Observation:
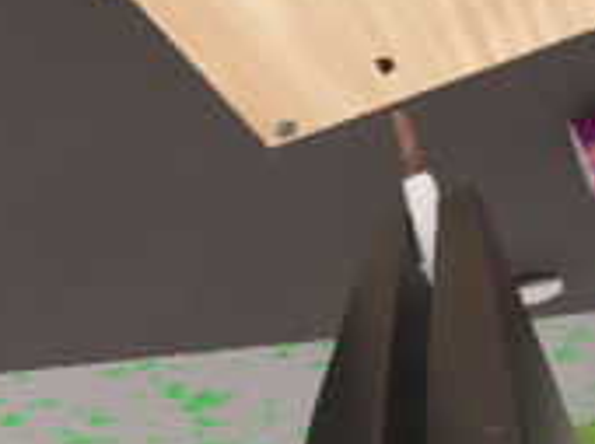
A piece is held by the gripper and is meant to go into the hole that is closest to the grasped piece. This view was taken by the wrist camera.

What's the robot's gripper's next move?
It's lined up and straight, so push it straight in.
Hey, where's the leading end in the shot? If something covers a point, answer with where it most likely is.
[400, 116]
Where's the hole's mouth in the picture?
[386, 65]
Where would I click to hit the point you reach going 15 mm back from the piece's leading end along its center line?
[422, 195]
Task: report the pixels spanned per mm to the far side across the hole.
3.0
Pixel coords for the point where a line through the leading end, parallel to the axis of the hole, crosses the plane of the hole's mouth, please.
[386, 65]
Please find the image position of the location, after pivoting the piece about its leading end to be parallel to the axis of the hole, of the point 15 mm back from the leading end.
[422, 195]
